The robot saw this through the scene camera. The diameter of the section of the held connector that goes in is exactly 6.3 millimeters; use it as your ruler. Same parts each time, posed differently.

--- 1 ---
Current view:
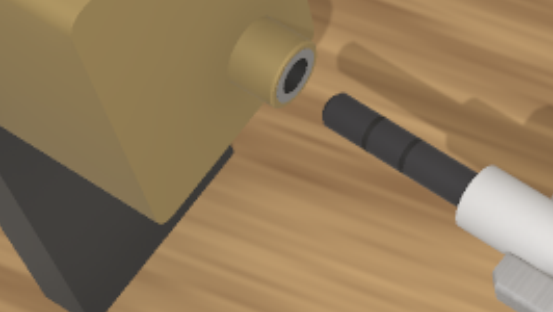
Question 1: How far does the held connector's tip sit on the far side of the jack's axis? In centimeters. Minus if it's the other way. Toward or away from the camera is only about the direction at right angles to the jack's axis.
0.4

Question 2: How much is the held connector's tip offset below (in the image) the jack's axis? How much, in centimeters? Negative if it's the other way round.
0.1

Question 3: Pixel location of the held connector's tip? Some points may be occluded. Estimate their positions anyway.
(330, 106)

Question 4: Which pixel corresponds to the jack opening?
(295, 75)

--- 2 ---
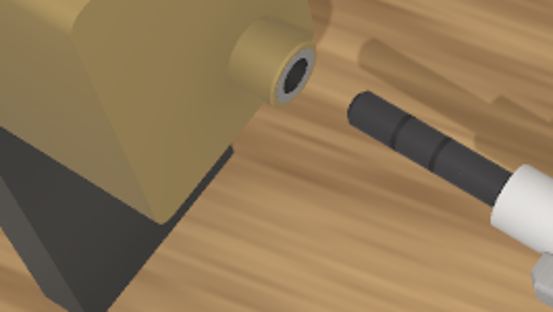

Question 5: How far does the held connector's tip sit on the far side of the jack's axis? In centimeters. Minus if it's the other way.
0.1

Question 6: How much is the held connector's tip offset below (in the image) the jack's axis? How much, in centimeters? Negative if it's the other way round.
-0.1

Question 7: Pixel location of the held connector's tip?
(355, 105)

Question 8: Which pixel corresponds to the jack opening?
(295, 75)

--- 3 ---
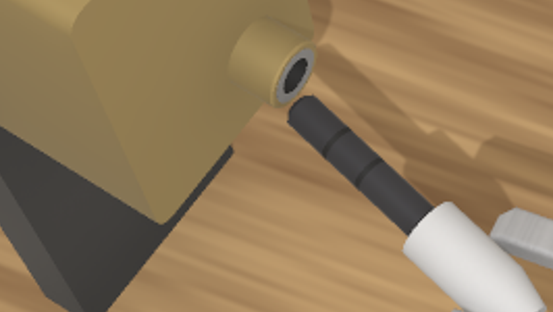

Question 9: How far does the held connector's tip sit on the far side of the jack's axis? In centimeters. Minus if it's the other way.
0.2

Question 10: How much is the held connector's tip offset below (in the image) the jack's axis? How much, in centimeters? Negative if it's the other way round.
0.4

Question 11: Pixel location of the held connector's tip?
(297, 106)

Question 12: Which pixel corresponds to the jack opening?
(295, 75)

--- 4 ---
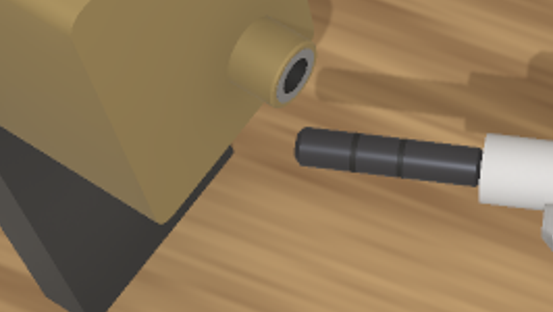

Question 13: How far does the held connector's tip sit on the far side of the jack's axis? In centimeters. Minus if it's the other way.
-0.3

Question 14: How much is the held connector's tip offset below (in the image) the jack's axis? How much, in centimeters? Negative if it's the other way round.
1.0

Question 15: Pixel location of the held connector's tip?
(297, 145)

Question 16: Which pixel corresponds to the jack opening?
(295, 75)

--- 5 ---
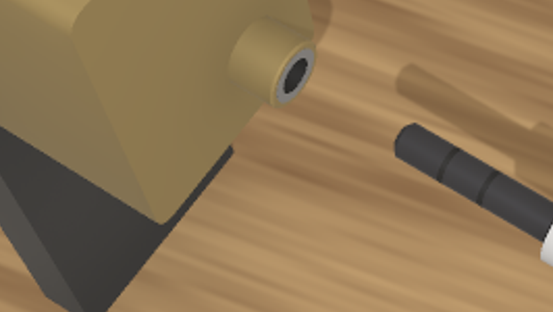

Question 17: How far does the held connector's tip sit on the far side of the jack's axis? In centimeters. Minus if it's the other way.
0.0

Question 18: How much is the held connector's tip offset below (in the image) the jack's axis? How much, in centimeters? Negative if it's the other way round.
0.0

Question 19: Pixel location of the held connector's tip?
(401, 137)

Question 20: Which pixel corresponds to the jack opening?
(295, 75)

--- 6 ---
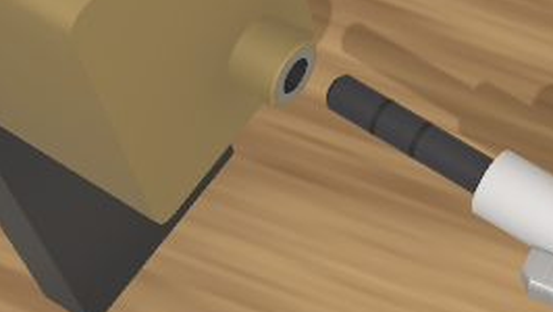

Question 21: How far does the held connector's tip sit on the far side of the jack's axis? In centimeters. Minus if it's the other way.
-0.5

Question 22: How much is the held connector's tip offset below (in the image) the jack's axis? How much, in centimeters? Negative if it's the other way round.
-0.1

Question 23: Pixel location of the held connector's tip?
(334, 89)

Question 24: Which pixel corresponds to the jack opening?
(295, 75)

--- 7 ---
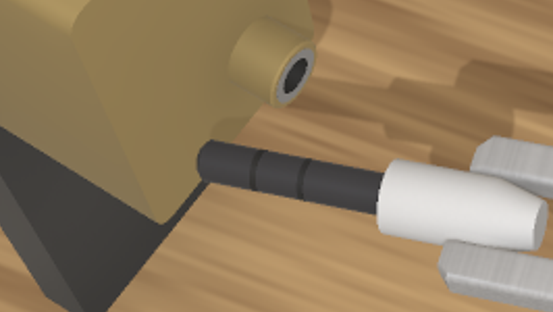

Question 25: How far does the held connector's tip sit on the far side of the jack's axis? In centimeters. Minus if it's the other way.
-2.3

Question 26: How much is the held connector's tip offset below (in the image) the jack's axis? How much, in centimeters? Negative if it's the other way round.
1.8

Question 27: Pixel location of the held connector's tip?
(202, 159)

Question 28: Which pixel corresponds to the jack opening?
(295, 75)

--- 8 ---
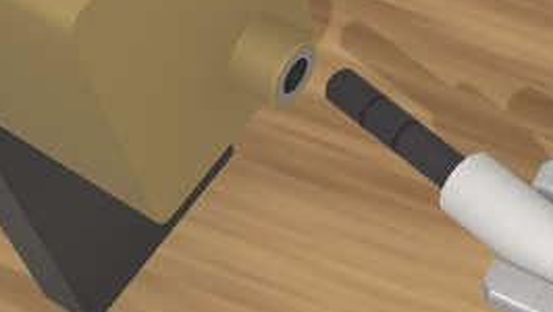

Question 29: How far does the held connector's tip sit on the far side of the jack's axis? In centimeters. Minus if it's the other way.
0.1

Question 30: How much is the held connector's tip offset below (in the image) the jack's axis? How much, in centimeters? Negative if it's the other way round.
-0.2

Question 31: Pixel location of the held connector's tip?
(336, 82)

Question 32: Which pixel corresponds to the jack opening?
(295, 75)
